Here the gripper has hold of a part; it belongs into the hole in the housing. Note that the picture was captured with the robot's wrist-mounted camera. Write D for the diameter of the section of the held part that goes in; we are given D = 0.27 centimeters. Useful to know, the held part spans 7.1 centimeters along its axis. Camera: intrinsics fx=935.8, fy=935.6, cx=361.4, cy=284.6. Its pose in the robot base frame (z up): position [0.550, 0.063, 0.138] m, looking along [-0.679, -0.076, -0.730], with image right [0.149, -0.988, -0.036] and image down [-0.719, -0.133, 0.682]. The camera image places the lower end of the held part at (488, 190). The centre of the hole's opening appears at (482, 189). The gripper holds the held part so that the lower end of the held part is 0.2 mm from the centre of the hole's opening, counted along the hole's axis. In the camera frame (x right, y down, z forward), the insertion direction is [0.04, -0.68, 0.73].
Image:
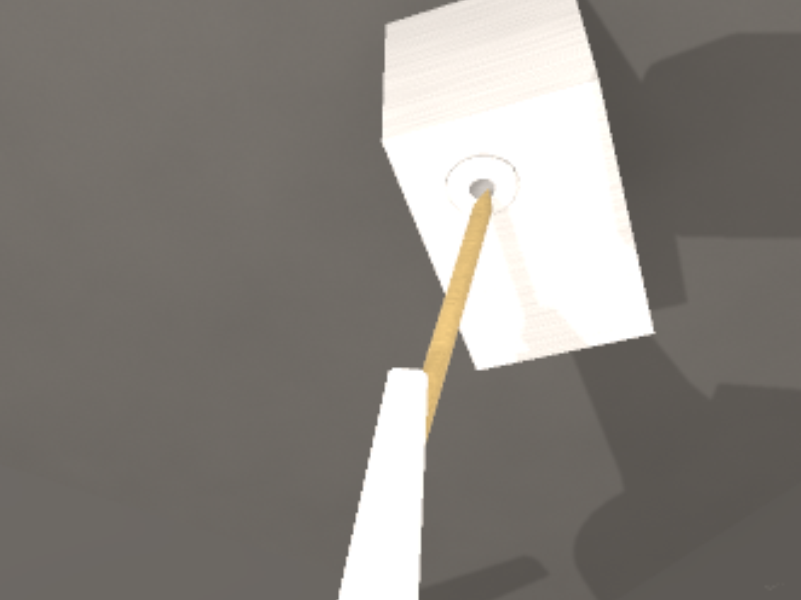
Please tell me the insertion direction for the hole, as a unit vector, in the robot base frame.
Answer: [0.00, 0.00, -1.00]
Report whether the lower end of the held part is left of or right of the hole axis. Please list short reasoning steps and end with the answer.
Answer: Leading end at (488, 190), hole at (482, 189)
Gap along the axis ≈ 0.2 mm
Pushed straight in, it lands at (488, 189)
Its miss has a component of 5.6 px right
Scale that way ≈ 7.29 px/mm
Offset = 5.6 / 7.29 = 0.8 mm
Answer: Right
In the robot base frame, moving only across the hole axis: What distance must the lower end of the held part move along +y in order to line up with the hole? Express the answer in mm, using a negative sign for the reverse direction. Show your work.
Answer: Move right ≈ -0.8 mm, along [0.31, -0.95, 0.00]
Move farther from the camera ≈ -0.1 mm, along [-0.95, -0.31, 0.00]
y: -0.8 × -0.95 + -0.1 × -0.31 = 0.8 mm
Answer: 0.8
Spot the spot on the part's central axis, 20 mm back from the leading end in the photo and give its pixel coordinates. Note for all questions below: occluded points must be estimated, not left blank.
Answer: (458, 288)
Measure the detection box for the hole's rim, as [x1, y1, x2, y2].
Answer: [469, 178, 495, 199]
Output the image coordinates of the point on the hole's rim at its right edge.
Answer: (495, 187)
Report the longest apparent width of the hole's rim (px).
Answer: 26
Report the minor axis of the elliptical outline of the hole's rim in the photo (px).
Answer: 21
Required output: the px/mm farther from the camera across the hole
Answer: 5.8
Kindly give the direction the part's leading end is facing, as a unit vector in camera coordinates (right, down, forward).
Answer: [0.27, -0.68, 0.68]
